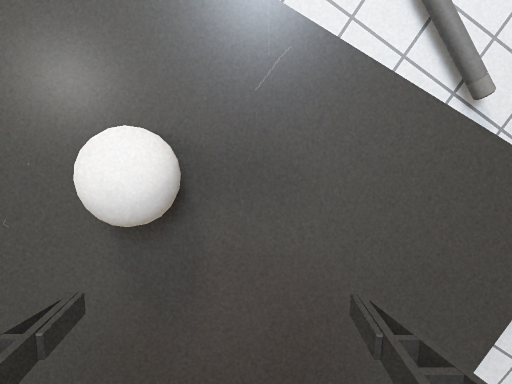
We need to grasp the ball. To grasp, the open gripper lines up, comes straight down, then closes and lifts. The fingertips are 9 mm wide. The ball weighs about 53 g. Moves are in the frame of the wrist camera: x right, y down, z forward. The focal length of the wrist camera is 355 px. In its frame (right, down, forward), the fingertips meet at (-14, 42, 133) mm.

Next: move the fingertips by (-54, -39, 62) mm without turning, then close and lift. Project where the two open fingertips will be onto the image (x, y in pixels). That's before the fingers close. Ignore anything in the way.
(42, 195) and (223, 197)

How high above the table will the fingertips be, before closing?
32 mm

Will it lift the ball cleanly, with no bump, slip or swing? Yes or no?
Yes

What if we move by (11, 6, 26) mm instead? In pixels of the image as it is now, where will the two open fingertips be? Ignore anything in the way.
(137, 297) and (357, 298)

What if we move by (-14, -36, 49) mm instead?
(104, 201) and (297, 203)
